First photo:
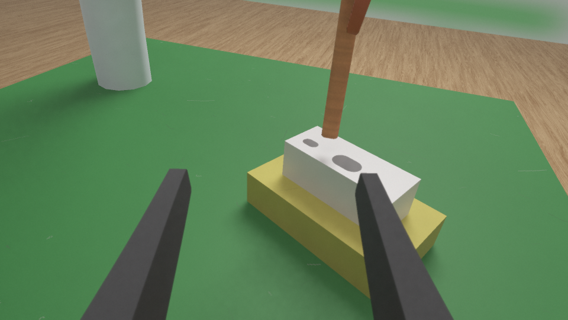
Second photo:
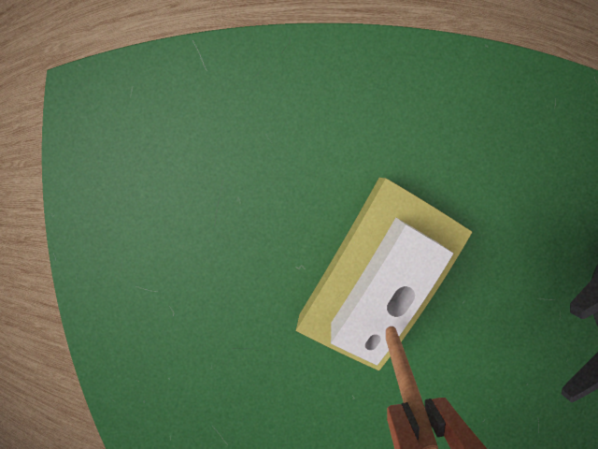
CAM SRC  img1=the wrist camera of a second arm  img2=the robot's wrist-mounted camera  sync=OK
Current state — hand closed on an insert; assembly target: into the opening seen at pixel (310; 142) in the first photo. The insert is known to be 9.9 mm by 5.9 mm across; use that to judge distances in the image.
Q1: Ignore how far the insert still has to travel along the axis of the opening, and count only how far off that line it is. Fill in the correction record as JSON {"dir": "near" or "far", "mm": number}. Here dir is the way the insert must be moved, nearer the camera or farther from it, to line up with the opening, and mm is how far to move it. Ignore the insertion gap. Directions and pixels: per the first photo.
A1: {"dir": "far", "mm": 8.9}
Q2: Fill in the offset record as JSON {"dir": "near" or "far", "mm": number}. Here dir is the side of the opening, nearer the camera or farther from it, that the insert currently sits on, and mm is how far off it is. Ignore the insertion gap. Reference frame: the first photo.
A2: {"dir": "near", "mm": 8.9}
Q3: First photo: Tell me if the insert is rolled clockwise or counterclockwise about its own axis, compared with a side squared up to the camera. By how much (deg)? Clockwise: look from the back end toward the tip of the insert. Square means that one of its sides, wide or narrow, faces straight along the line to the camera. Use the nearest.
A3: Unclear from this view: probably between 13.0° clockwise and 15.0° counterclockwise. A closer look or another angle would help.
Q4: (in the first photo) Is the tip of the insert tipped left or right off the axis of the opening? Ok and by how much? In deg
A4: 0.0°
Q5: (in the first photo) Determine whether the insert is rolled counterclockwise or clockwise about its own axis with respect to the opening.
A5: Counterclockwise
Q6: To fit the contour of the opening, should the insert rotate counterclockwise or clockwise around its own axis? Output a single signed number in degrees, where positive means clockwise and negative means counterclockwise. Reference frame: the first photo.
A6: 33.4
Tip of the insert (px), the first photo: [329, 136]
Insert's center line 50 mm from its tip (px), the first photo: [342, 53]
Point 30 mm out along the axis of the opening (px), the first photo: [316, 100]
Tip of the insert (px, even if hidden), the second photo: [390, 333]
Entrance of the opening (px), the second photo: [372, 342]
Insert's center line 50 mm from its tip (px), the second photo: [409, 391]
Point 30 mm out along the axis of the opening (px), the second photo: [379, 371]
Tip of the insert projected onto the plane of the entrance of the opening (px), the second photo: [387, 323]
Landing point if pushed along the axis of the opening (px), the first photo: [326, 152]
